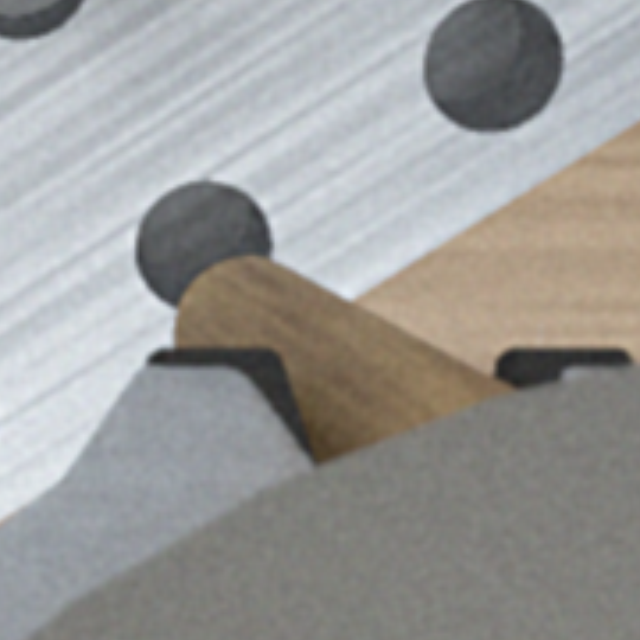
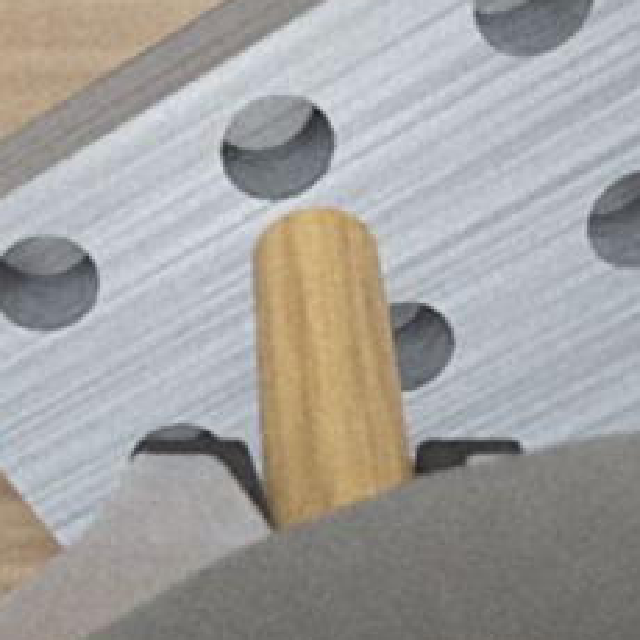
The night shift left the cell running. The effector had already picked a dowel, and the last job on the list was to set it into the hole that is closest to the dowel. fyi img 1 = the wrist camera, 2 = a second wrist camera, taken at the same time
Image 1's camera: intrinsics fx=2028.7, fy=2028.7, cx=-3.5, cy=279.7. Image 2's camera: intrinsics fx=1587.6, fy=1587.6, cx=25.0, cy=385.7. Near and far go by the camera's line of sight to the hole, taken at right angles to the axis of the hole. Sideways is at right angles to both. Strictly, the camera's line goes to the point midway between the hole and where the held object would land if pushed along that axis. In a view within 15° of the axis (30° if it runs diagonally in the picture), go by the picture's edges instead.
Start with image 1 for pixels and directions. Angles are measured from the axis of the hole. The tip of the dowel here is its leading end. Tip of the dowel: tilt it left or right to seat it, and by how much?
Right by 8°
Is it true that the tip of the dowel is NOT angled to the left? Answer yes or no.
no
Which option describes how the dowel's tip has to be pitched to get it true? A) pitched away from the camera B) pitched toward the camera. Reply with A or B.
B
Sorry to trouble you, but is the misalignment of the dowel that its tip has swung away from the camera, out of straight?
Yes
